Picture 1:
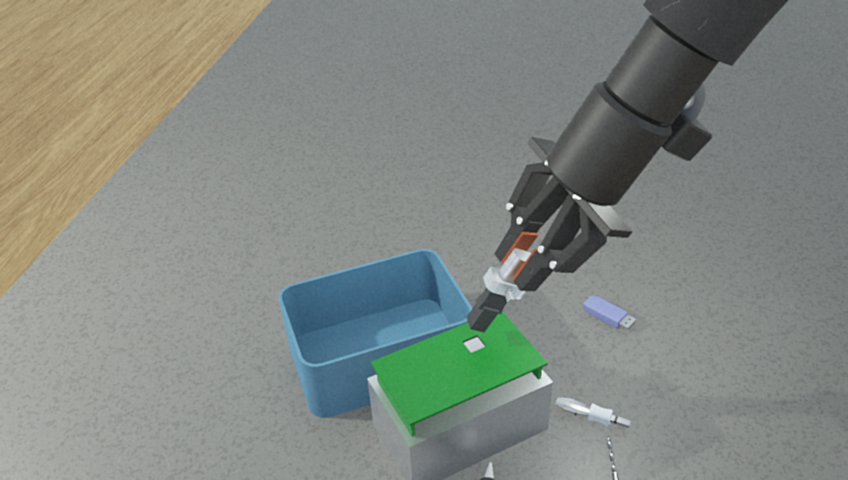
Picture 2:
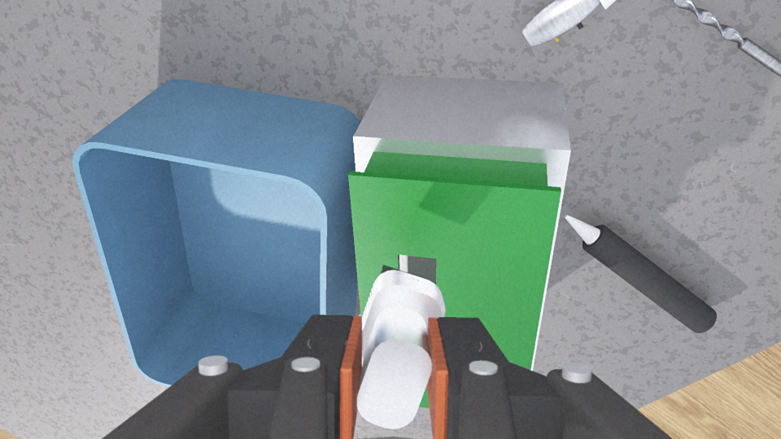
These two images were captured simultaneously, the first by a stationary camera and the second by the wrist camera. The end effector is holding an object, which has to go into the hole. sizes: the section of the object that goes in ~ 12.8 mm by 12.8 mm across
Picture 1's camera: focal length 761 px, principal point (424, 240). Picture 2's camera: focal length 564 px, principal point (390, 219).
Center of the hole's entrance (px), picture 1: (474, 343)
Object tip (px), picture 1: (475, 325)
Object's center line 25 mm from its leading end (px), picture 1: (491, 302)
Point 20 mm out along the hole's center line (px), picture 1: (474, 324)
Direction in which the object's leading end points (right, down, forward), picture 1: [-0.45, 0.73, 0.51]
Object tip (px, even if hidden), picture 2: (395, 288)
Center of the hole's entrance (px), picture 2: (417, 271)
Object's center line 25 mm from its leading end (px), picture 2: (395, 312)
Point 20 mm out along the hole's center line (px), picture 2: (407, 312)
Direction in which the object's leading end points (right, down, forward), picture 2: [0.01, -0.14, 0.99]
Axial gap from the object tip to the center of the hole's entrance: 1.35 cm
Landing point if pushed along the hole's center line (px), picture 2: (403, 262)
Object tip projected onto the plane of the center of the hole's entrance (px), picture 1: (475, 337)

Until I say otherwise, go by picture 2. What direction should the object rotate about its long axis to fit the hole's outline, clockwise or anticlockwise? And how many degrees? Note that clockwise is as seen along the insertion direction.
18° anticlockwise

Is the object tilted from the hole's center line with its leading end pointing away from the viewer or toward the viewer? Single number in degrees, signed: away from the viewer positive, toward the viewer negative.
29

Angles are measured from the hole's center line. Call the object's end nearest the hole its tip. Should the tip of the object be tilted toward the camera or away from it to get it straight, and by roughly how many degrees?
Toward the camera, 29°

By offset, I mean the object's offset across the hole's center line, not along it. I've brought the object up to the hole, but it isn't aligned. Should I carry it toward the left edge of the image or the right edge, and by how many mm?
The right edge, 5.5 mm

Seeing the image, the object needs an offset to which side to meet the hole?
The right

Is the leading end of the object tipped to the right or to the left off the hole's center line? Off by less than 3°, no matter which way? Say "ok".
Left

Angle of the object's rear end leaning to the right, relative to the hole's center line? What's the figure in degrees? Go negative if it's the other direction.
5

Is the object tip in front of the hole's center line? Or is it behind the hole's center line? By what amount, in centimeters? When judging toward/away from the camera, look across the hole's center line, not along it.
0.24 cm in front

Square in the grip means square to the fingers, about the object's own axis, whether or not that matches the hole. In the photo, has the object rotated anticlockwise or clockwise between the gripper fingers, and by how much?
It has rotated 18° clockwise between the fingers.

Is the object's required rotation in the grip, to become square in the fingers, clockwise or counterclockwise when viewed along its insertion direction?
Counterclockwise

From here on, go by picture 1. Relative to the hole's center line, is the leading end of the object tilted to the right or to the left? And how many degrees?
29° left

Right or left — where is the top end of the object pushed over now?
It is pushed over to the right.
